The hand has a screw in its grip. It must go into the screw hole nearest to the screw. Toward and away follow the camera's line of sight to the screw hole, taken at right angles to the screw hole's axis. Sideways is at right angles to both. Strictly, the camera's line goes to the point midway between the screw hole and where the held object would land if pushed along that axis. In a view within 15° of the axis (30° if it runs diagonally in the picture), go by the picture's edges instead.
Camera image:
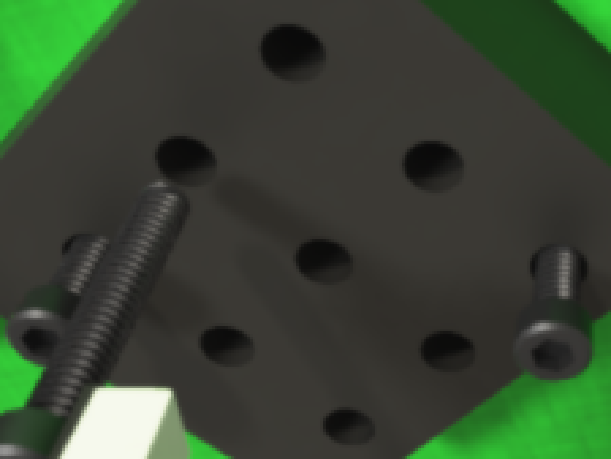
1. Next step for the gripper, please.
It's lined up and straight, so guide it straight in.
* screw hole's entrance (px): (186, 161)
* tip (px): (165, 202)
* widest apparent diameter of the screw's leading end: 52 px
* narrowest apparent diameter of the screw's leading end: 38 px
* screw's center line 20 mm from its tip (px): (107, 315)
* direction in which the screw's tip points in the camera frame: [0.04, -0.60, 0.80]
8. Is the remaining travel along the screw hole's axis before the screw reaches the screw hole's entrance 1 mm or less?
no
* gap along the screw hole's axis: 8.4 mm
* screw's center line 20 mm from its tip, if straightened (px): (107, 315)
